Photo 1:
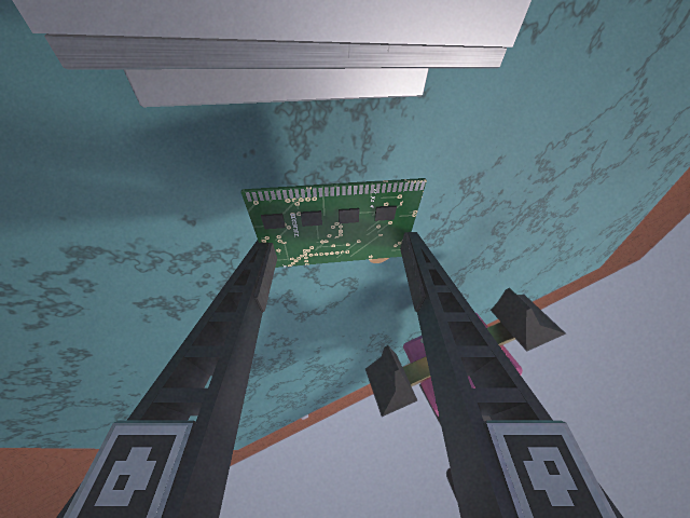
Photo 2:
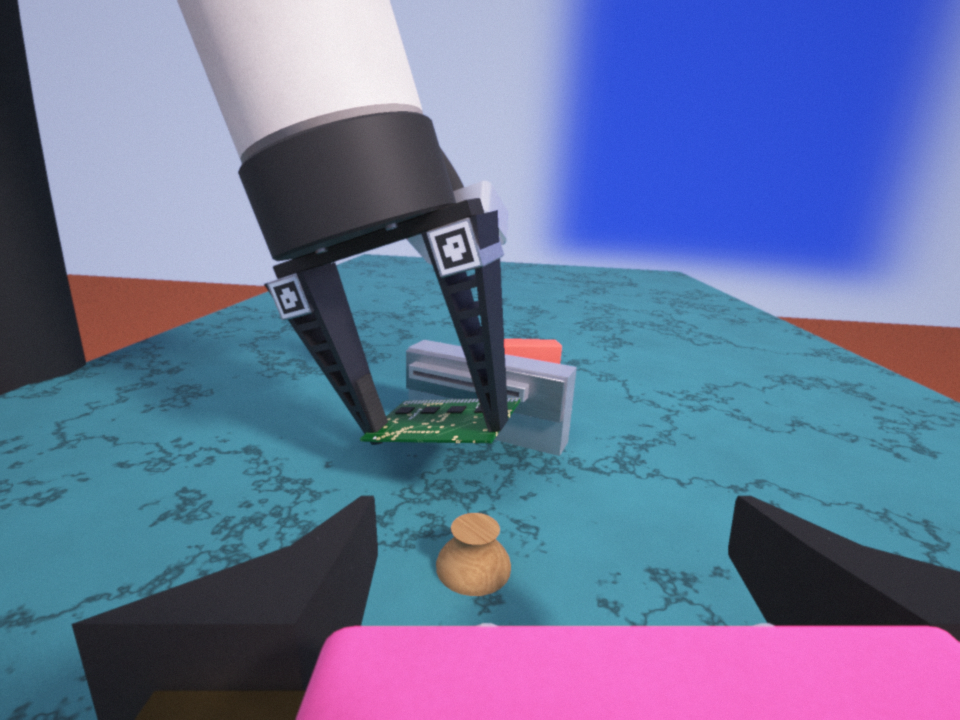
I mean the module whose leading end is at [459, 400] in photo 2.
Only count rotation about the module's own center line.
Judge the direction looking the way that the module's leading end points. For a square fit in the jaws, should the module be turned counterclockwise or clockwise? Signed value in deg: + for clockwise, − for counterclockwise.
-6
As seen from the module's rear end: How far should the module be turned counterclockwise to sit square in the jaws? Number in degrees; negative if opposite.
6
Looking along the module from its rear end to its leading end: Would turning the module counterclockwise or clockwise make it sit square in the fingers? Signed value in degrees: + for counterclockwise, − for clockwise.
6
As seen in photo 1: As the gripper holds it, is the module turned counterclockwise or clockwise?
counterclockwise
